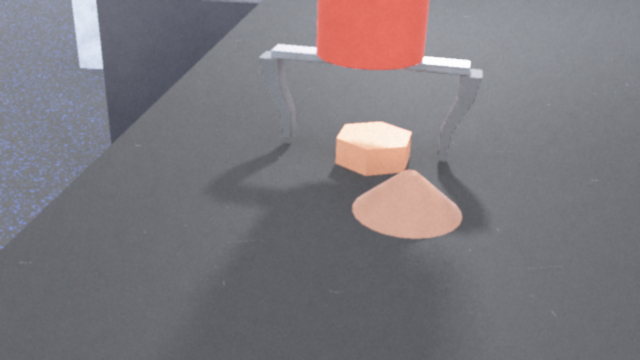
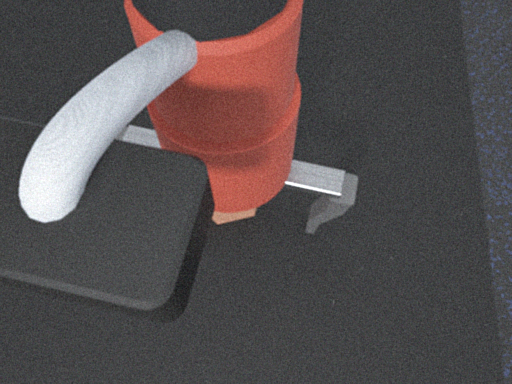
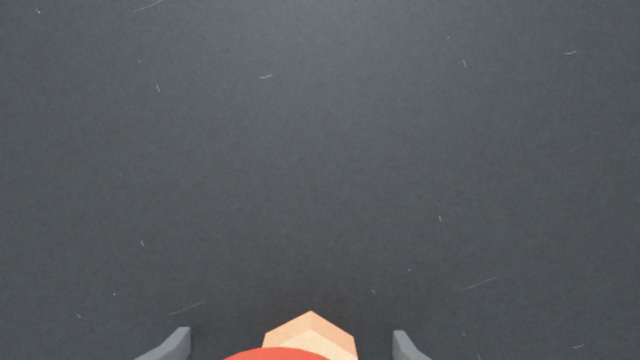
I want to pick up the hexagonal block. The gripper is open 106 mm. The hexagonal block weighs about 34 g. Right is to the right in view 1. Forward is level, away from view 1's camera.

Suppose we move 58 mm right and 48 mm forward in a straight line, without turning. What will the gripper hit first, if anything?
Nothing
